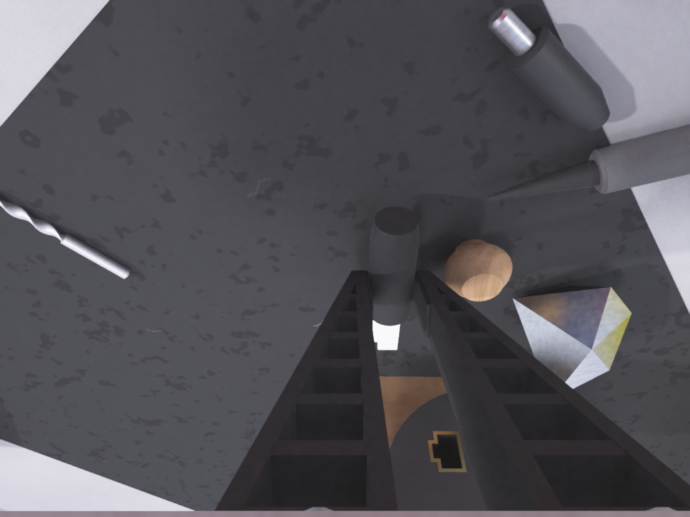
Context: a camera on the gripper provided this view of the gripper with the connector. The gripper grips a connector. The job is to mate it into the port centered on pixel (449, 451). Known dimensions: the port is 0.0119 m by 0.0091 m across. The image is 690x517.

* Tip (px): (386, 336)
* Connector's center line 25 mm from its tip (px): (390, 290)
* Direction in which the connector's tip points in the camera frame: [0.01, 0.69, 0.72]
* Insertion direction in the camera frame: [-0.02, 0.73, 0.69]
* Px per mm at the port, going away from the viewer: 2.8
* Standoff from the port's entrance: 21.3 mm
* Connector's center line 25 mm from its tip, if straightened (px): (392, 288)
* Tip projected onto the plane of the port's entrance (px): (381, 370)
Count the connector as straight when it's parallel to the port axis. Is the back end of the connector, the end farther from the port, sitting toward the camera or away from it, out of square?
Toward the camera
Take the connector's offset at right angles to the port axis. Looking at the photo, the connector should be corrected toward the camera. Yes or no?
Yes
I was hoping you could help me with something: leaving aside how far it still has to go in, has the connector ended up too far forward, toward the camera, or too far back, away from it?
back
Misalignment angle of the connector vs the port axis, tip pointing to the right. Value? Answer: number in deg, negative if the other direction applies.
1
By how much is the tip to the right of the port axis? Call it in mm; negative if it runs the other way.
-29.7
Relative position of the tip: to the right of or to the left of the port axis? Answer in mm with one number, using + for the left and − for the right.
29.7
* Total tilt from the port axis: 3°
